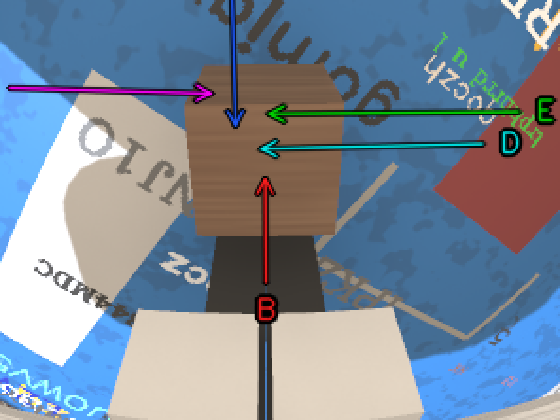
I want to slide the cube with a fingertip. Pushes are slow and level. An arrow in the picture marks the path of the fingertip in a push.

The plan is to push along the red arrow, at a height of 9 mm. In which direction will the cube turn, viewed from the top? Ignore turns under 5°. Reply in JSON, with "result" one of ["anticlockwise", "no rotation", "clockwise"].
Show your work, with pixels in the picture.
The push goes from (265, 282) to (265, 178).
In the picture, it goes mostly up.
The center of mass is at (264, 144). Projected to the push's height, it's at (264, 136).
The push's line passes through the center of mass.
Pushing up, through the center of mass, slides it with almost no turn.
Answer: {"result": "no rotation"}
